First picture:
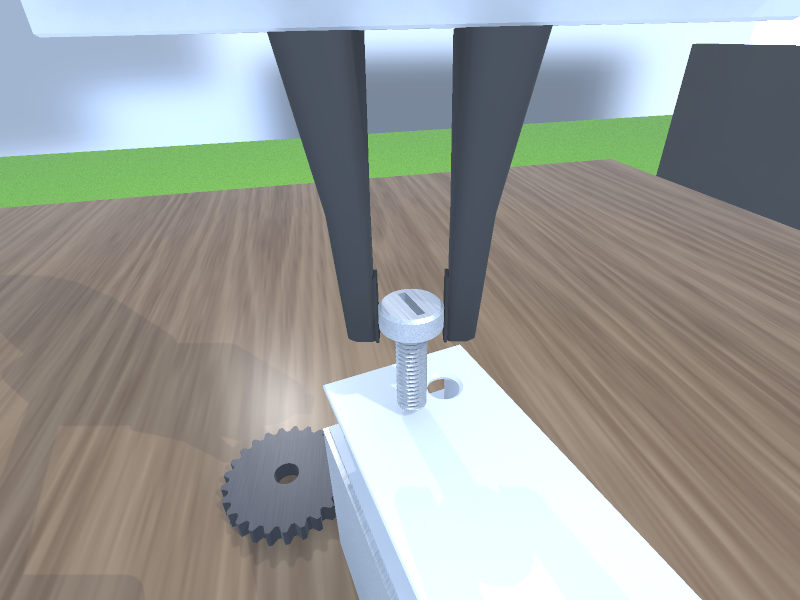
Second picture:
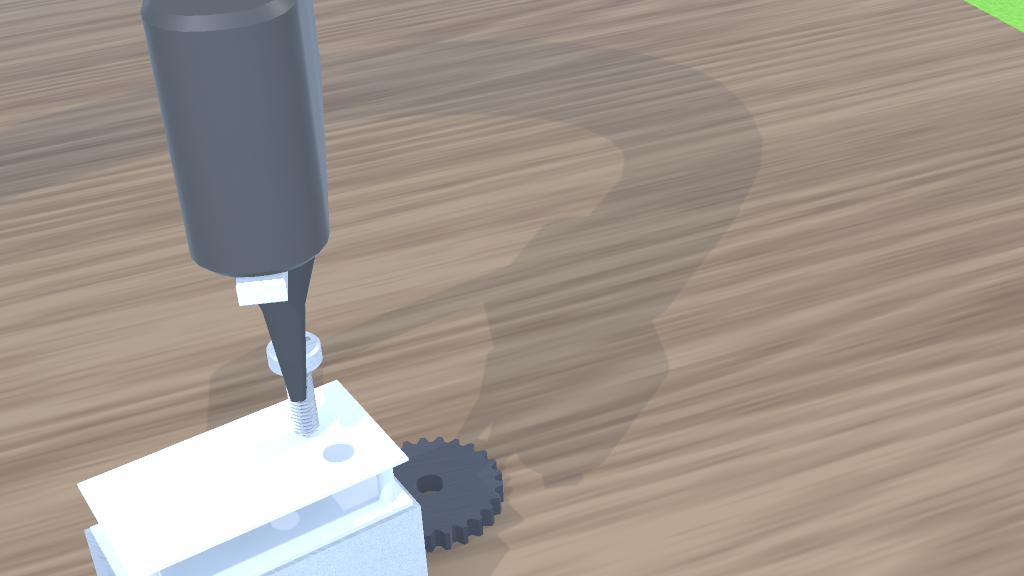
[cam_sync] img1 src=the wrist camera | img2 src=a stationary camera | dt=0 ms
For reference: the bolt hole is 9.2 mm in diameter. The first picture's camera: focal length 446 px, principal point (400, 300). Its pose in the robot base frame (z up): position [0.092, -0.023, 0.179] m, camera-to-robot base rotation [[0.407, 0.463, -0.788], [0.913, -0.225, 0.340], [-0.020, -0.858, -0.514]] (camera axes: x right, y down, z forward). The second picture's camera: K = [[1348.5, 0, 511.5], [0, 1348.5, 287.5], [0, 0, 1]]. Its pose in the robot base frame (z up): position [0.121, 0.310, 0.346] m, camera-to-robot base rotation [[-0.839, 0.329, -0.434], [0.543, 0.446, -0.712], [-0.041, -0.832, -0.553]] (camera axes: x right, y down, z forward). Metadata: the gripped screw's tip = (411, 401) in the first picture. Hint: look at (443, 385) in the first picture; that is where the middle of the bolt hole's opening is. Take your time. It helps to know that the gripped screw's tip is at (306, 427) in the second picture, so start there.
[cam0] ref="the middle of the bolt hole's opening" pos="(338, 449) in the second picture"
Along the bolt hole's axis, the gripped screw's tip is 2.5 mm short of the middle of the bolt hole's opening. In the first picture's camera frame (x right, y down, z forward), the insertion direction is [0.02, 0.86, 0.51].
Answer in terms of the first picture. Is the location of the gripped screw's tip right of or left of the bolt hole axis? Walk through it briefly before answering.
Tip at (411, 401), bolt hole at (443, 385)
Gap along the axis ≈ 2.5 mm
Pushed straight in, it lands at (411, 408)
Its miss has a component of 31.1 px left
Scale that way ≈ 3.66 px/mm
Offset = 31.1 / 3.66 = 8.5 mm
Final answer: Left
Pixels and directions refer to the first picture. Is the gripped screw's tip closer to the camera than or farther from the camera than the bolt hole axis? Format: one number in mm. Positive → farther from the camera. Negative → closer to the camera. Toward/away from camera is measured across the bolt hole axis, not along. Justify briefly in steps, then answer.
The first picture: tip at (411, 401), bolt hole at (443, 385)
The second picture: tip at (306, 427), bolt hole at (338, 449)
Let g be the gap along the axis, d the offset away from the first picture's camera, and s the offset to the right in the first picture
s ≈ -8.5 mm
In the first picture it looks -4.5 mm out along the axis: 0.75 g + 0.66 d + 0.03 s = -4.5
In the second picture it looks -8.2 mm across the axis (right is positive): 0.99 d - 0.11 s = -8.2
Solving: g = 2.5 mm, d = -9.2 mm
Final answer: -9.2
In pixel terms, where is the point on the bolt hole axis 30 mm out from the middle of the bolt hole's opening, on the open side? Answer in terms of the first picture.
(447, 293)
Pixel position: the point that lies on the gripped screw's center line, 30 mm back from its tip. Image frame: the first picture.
(411, 303)
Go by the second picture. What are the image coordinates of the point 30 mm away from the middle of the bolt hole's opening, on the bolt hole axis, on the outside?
(326, 367)
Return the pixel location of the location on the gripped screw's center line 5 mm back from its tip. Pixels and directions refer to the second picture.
(304, 414)
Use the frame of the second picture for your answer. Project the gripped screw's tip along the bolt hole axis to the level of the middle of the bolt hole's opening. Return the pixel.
(307, 434)
